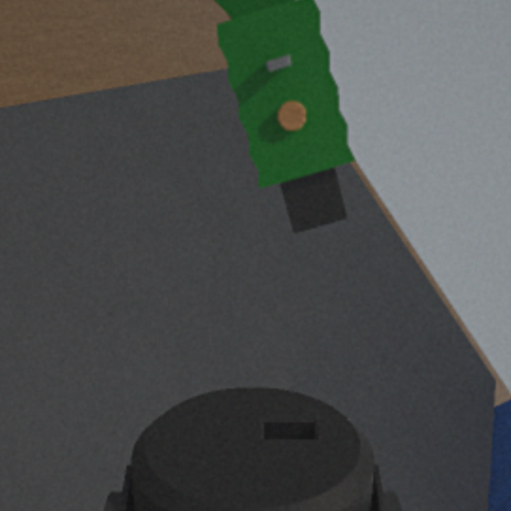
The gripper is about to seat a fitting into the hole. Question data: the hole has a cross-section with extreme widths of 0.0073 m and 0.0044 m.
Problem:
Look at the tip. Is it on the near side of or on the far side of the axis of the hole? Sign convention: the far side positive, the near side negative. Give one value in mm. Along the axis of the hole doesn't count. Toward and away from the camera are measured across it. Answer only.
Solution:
1.8
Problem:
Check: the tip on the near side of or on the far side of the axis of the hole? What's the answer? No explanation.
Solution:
Far side
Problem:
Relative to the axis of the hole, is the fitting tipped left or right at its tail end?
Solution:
Left
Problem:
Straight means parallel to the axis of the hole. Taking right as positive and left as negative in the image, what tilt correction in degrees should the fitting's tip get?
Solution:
-17°
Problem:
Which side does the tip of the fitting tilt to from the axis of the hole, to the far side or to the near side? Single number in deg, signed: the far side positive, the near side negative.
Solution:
-6
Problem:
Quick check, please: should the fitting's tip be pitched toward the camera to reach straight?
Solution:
No
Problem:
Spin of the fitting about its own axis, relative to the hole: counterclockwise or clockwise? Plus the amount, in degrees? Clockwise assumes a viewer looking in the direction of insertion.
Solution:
Counterclockwise, 1 degree
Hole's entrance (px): [289, 429]
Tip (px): [319, 223]
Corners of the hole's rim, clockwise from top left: [263, 420], [314, 420], [316, 437], [263, 437]
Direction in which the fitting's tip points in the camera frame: [0.28, 0.91, 0.32]
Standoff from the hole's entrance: 29.9 mm
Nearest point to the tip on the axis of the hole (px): [294, 227]
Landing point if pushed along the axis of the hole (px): [311, 423]
